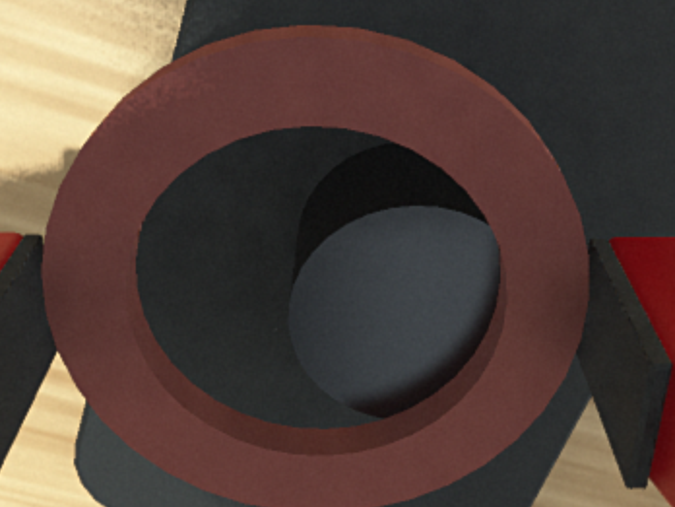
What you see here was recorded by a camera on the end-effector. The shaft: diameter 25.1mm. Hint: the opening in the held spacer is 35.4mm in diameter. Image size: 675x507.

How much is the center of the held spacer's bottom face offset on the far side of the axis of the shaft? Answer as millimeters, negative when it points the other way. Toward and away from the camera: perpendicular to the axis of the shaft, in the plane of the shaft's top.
-4.6
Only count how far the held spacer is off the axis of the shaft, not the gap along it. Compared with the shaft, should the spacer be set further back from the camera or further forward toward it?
Further back
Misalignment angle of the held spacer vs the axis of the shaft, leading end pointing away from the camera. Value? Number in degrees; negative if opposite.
0
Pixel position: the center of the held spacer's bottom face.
[318, 283]
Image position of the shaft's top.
[413, 320]
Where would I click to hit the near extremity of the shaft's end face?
[413, 206]
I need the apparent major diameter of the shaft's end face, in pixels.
251 px
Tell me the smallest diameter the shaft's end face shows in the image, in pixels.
213 px
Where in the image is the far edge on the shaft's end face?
[414, 421]
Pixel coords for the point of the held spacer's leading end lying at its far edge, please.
[330, 484]
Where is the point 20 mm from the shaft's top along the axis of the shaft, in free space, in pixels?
[429, 452]
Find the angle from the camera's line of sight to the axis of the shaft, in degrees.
32 degrees
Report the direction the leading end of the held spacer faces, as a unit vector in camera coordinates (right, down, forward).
[-0.01, -0.45, 0.90]
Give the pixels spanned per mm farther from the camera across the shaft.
8.6
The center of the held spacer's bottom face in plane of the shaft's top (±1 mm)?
yes
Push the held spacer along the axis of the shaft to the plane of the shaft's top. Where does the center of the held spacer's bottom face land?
[318, 282]
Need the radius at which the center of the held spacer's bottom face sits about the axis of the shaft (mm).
10.4 mm
